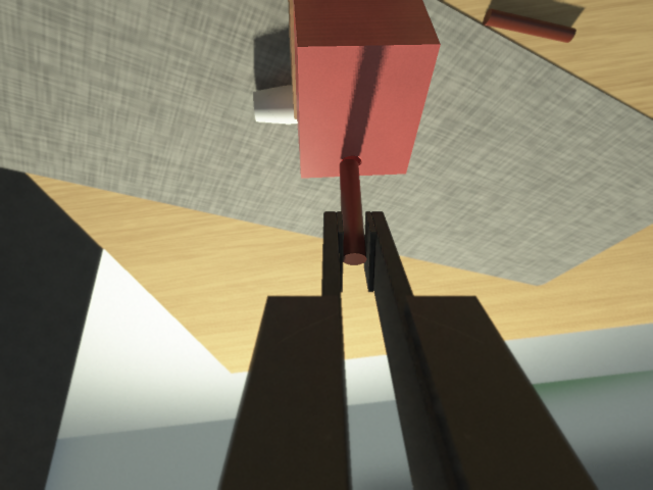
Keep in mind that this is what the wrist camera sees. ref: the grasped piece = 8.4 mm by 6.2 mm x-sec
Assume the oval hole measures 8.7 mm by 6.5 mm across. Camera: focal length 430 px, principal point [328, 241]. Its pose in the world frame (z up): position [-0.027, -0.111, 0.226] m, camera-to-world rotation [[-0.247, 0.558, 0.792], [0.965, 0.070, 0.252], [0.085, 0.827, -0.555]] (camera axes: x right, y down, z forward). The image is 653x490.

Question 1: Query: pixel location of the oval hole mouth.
[351, 162]
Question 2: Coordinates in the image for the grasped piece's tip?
[348, 165]
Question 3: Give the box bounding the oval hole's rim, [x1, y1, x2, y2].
[341, 156, 361, 167]
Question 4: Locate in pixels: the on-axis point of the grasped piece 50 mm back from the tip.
[353, 249]
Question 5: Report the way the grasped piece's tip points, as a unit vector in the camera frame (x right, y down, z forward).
[0.00, -0.72, 0.70]
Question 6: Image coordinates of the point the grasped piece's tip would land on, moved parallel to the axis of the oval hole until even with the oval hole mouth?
[348, 162]
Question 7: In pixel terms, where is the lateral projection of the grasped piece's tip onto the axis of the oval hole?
[351, 165]
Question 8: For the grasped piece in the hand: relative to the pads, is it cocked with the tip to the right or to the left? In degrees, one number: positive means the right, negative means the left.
0
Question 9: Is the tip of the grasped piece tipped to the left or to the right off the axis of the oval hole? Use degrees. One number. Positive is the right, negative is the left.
3
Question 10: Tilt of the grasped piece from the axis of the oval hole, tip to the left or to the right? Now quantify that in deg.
Right, 3°
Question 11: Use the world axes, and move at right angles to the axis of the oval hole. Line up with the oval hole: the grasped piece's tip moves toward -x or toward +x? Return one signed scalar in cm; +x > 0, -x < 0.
0.0
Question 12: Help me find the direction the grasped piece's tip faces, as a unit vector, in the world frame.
[0.15, 0.13, -0.98]
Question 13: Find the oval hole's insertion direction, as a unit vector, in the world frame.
[0.00, 0.00, -1.00]
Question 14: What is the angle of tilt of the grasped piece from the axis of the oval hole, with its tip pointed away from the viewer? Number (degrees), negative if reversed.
11
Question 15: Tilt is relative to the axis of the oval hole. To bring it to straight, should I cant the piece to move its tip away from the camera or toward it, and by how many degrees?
Tip toward the camera, 11°
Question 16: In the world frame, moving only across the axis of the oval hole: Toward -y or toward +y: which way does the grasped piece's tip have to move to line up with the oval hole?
+y
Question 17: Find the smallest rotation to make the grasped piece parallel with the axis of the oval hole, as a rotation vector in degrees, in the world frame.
[-7, 9, 0]
